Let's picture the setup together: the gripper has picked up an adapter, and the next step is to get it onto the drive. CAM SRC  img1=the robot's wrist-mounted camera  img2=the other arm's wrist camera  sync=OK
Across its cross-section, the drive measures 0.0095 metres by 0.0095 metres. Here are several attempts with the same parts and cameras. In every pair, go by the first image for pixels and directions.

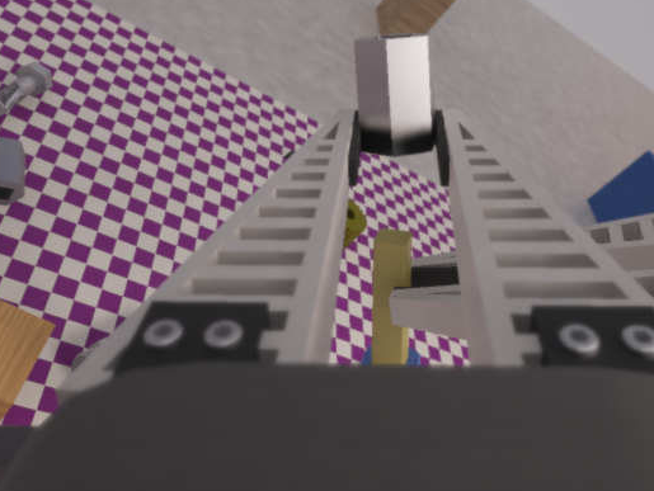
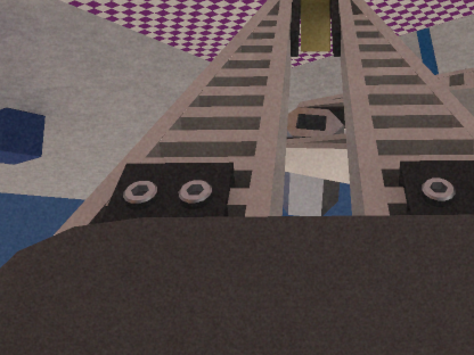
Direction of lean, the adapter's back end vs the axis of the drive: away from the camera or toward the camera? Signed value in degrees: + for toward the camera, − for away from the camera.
-5
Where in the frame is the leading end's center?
[399, 147]
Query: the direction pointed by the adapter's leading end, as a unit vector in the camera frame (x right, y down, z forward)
[0.06, 0.98, 0.18]

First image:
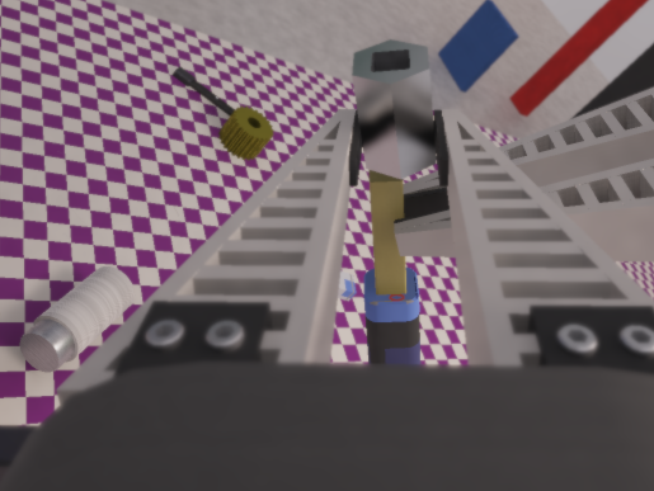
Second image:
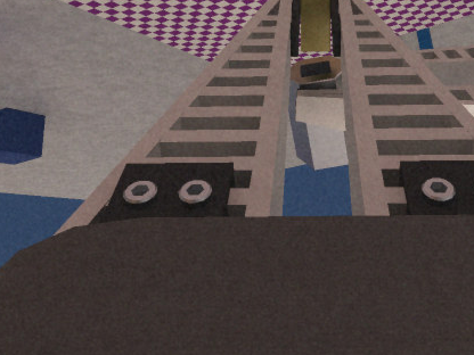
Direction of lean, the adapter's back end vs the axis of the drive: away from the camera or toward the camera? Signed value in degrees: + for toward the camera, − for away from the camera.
9
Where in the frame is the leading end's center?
[400, 154]
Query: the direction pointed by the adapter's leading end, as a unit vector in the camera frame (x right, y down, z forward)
[0.11, 0.81, 0.57]

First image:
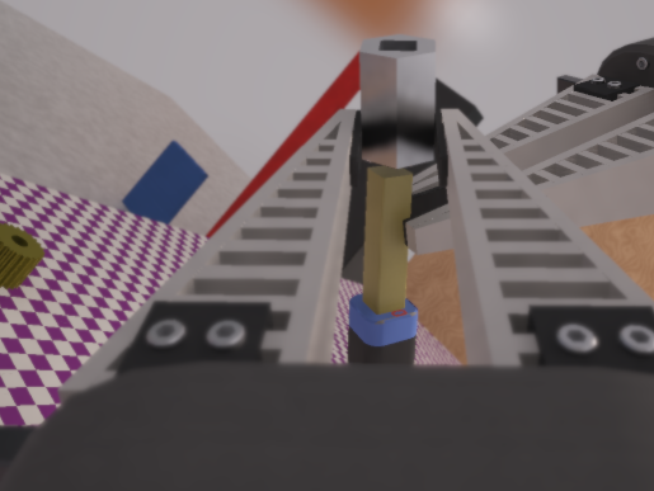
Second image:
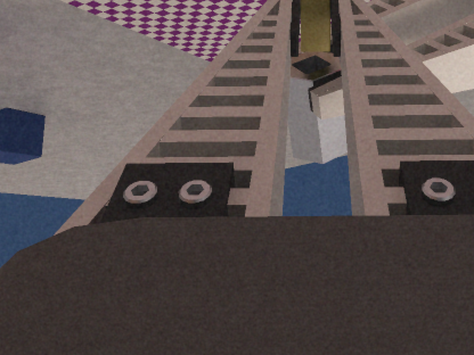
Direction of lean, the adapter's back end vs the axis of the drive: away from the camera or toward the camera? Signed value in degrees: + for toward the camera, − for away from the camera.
9
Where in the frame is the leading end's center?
[398, 151]
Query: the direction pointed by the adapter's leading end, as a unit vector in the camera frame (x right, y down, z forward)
[0.02, 0.93, 0.38]

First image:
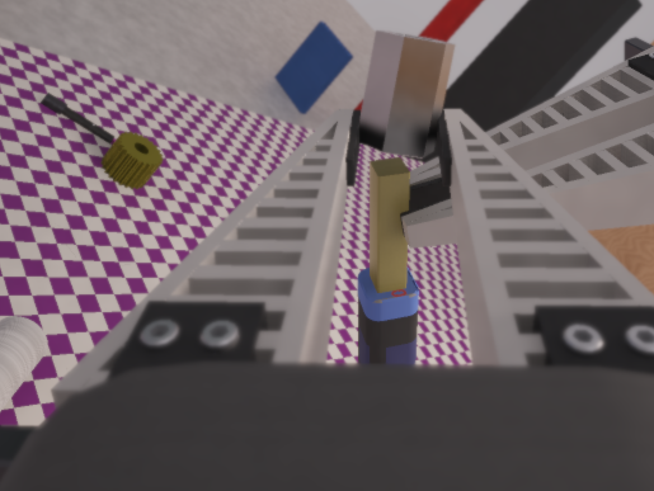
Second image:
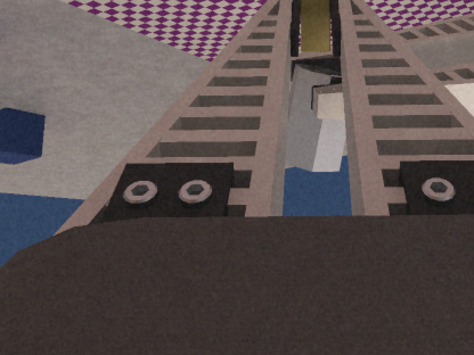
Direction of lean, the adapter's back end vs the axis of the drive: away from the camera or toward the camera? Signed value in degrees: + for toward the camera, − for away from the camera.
-16
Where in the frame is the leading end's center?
[395, 147]
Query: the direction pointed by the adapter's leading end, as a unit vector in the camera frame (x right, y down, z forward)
[-0.18, 0.97, 0.16]

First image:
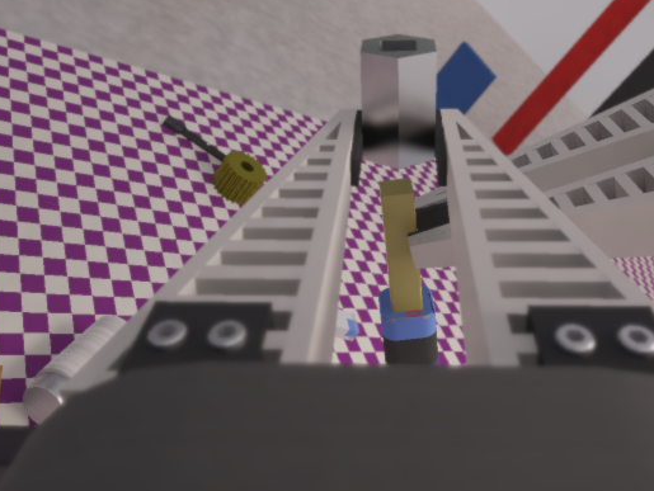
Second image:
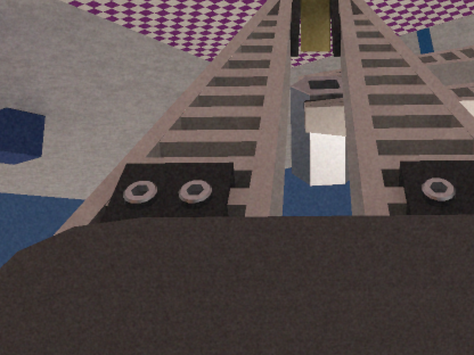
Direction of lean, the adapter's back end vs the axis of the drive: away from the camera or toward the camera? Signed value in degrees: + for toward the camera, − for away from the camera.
0
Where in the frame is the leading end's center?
[398, 151]
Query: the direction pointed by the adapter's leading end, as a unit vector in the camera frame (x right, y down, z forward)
[0.02, 0.93, 0.38]
